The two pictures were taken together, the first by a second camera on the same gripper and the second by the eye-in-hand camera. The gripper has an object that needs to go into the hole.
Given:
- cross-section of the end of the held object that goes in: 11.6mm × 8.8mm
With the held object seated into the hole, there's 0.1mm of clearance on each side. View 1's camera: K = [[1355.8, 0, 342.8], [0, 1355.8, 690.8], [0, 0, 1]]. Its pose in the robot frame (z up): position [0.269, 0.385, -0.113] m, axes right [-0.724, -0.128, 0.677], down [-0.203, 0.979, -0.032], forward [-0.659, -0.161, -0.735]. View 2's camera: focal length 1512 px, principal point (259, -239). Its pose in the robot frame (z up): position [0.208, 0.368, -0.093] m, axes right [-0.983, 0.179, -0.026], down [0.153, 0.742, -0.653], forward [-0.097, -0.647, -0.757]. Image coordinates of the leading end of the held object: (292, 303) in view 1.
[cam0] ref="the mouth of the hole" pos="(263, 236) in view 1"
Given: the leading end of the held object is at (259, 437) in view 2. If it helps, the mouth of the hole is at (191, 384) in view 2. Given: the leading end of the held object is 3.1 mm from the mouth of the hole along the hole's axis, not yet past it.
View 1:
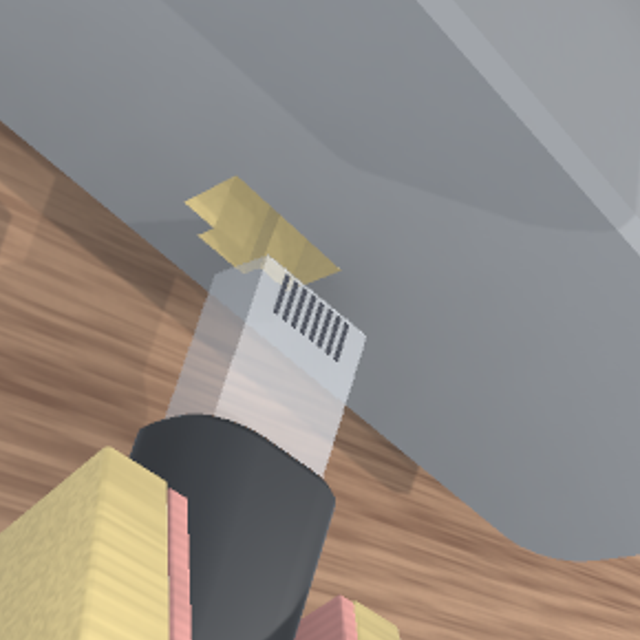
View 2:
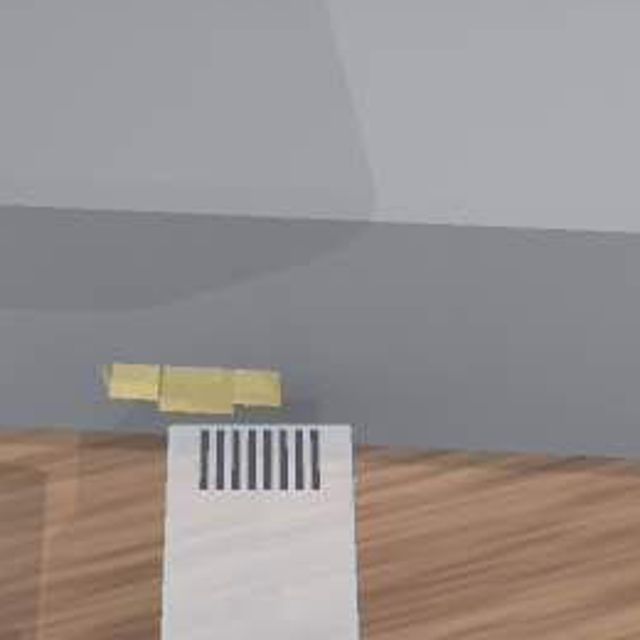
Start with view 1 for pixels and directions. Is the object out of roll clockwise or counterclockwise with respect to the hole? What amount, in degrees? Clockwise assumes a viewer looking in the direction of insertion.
2° clockwise

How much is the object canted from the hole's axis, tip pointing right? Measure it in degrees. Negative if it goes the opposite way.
-2

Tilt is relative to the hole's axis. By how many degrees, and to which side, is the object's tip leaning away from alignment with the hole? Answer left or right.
2 degrees, left

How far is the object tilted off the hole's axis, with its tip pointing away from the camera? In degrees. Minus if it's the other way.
-3

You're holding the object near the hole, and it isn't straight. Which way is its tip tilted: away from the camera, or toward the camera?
toward

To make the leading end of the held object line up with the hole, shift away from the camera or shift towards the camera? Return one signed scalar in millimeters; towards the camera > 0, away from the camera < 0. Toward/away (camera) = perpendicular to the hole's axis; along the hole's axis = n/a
2

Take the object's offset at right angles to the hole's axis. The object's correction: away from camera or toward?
Toward the camera.
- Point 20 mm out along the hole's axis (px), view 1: (181, 446)
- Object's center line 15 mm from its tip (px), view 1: (239, 464)
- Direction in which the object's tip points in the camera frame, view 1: [0.27, -0.93, 0.26]
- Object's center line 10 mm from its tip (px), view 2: (259, 609)
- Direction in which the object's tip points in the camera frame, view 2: [0.00, -0.77, 0.64]
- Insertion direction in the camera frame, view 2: [0.06, -0.76, 0.65]
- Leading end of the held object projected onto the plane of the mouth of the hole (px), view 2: (262, 388)
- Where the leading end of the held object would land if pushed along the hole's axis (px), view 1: (304, 272)

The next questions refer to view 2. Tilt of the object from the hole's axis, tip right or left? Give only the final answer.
Left
